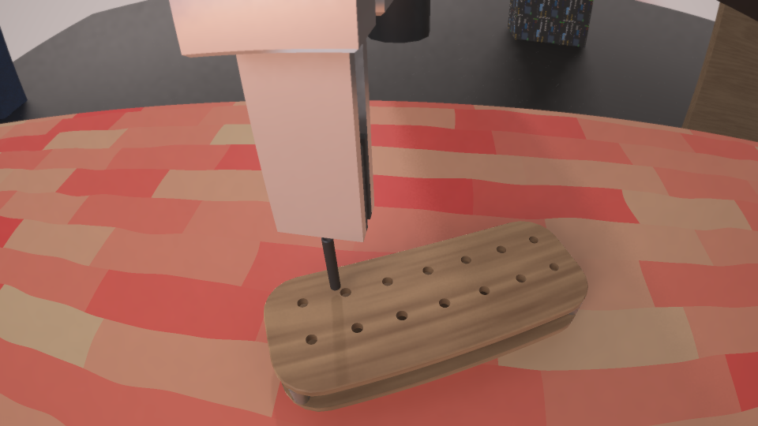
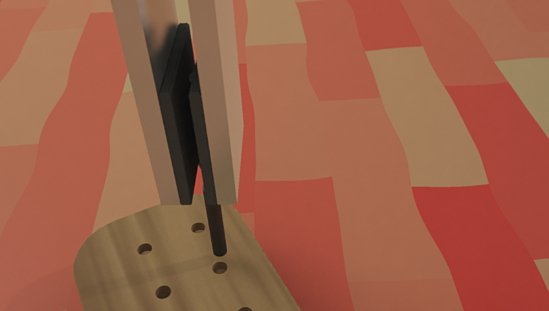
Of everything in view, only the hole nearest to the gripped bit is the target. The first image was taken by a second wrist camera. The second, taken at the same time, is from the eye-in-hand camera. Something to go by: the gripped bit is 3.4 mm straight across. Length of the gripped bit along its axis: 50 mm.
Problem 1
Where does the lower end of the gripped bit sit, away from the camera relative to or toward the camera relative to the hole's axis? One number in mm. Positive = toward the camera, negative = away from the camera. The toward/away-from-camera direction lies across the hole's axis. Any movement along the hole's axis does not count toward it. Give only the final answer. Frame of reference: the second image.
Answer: -3.1
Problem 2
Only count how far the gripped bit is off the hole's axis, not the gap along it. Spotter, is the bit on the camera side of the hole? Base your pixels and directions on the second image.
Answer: No
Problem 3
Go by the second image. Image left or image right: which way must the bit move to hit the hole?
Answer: Image left
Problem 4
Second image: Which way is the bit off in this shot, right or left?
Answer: It's off to the right.
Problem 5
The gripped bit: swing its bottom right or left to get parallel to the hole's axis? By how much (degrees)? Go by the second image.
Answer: 0 degrees
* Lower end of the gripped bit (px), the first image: (335, 287)
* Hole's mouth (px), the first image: (345, 292)
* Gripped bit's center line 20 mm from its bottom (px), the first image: (328, 244)
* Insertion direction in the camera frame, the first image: [0.03, 0.74, 0.67]
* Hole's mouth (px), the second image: (219, 267)
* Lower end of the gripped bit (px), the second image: (220, 251)
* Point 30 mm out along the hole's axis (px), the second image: (205, 178)
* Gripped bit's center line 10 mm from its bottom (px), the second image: (216, 224)
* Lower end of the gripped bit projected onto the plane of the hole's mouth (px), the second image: (221, 257)
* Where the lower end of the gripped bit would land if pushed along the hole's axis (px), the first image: (336, 290)
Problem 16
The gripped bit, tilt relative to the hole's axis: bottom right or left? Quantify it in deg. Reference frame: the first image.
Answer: 0 degrees
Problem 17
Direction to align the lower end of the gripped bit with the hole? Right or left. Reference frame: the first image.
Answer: Right
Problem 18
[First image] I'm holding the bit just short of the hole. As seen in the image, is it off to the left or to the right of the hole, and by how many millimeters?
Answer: To the left, 2.9 mm
